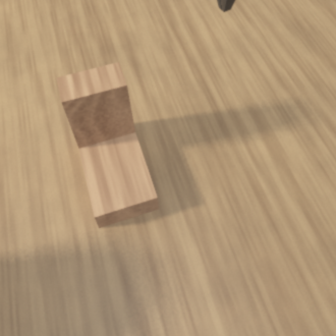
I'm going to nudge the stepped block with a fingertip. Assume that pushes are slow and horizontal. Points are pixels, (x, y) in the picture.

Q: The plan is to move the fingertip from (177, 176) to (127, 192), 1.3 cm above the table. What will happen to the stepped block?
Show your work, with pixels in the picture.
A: In the picture, it goes mostly left.
The center of mass is at (107, 138). Projected to the push's height, it's at (109, 147).
The push's line passes below the center of mass.
Pushing left, below the center of mass, turns it clockwise.
Answer: It slides, and turns clockwise by about 25° (seen from above).
